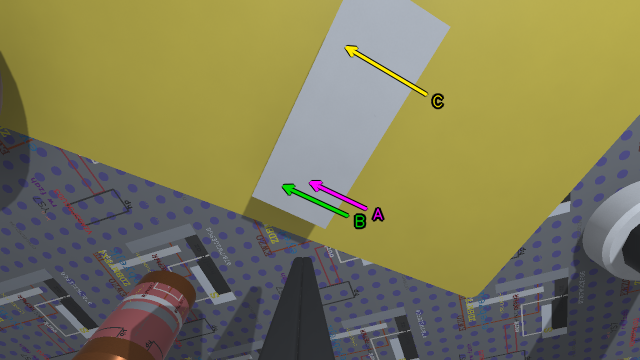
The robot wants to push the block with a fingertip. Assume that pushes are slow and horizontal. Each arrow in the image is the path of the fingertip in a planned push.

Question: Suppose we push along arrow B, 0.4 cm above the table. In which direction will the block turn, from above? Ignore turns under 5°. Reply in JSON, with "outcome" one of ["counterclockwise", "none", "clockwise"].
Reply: {"outcome": "clockwise"}

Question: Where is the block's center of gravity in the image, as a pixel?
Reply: [337, 116]
